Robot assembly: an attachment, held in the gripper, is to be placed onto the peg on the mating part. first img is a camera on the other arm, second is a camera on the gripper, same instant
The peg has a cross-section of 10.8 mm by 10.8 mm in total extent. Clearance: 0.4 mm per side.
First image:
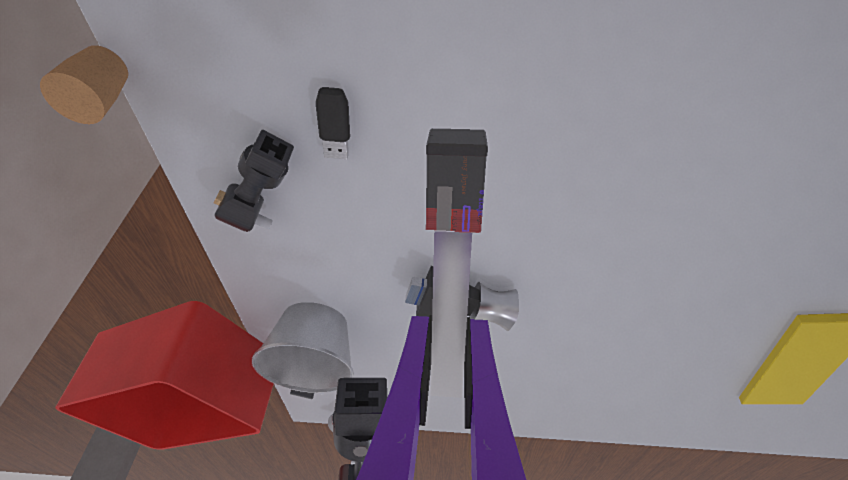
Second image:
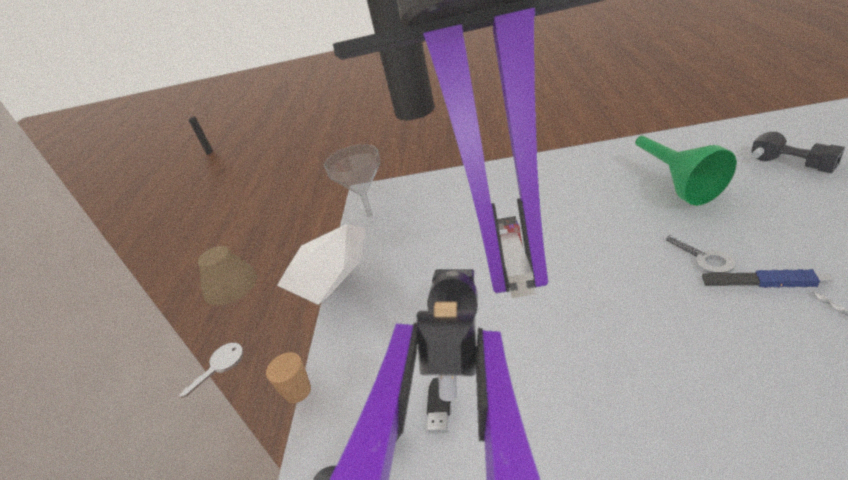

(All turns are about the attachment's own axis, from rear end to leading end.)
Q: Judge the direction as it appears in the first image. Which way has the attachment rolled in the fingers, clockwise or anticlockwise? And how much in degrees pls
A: 5.4° clockwise
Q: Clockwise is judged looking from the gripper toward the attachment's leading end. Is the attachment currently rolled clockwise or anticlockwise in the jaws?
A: anticlockwise
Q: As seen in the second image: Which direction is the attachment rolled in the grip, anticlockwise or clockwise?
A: anticlockwise
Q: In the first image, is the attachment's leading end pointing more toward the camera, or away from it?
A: toward
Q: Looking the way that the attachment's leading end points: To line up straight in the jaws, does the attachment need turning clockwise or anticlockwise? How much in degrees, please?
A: 5.4° clockwise
